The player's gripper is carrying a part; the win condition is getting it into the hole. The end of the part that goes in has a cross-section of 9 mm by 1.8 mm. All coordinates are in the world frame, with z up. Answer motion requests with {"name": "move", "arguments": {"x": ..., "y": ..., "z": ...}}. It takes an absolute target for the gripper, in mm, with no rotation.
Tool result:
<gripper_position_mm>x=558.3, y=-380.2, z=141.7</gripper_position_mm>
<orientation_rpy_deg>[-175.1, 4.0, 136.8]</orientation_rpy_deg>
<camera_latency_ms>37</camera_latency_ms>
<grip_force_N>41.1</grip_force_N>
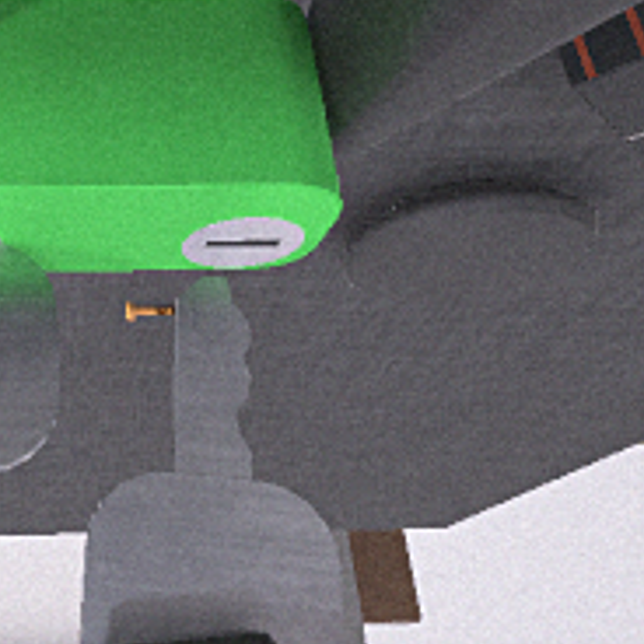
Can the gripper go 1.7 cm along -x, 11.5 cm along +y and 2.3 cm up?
{"name": "move", "arguments": {"x": 541.3, "y": -265.2, "z": 164.7}}
